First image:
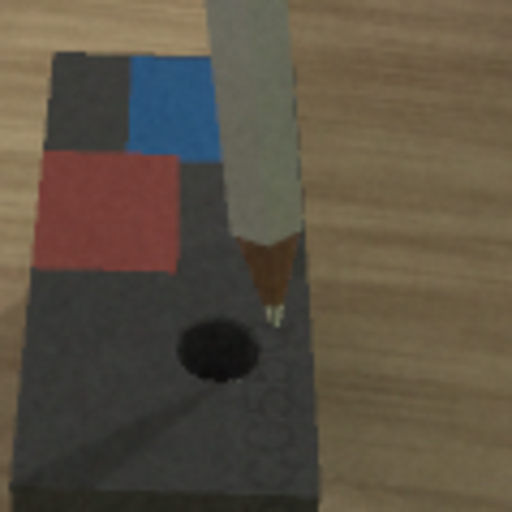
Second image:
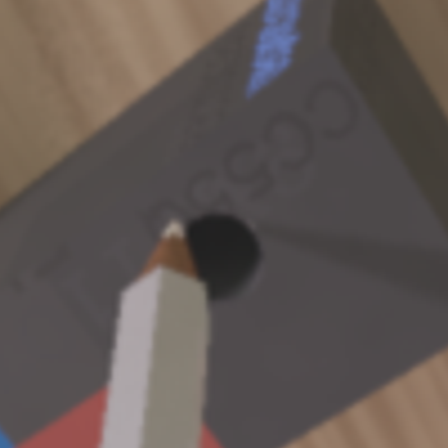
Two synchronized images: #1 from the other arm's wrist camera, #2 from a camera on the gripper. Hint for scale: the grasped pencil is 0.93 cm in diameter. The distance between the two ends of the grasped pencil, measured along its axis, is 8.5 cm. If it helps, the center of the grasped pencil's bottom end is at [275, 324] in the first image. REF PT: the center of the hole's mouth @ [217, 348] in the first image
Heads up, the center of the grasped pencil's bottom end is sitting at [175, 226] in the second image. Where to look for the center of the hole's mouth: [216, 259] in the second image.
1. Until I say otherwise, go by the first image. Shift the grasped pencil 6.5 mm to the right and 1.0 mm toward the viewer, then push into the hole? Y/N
No. That move goes the wrong way. Swing the grasped pencil's back end 8° to the right, pivoting on its leading end. Move the grasped pencil 6.5 mm to the left and 1.0 mm toward the viewer. Then guide it straight in.
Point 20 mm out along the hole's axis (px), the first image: [228, 228]
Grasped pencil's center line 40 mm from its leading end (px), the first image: [250, 46]
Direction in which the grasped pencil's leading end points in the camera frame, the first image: [0.12, 0.70, 0.71]
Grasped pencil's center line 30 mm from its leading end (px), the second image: [158, 383]
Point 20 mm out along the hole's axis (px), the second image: [200, 333]
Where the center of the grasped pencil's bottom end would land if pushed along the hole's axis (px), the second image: [179, 212]
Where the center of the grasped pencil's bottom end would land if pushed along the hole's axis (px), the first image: [272, 348]

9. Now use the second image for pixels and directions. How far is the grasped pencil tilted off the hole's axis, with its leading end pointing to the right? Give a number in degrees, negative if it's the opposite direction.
-5

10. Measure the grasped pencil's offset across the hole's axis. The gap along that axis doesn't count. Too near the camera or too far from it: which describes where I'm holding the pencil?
Too near the camera.
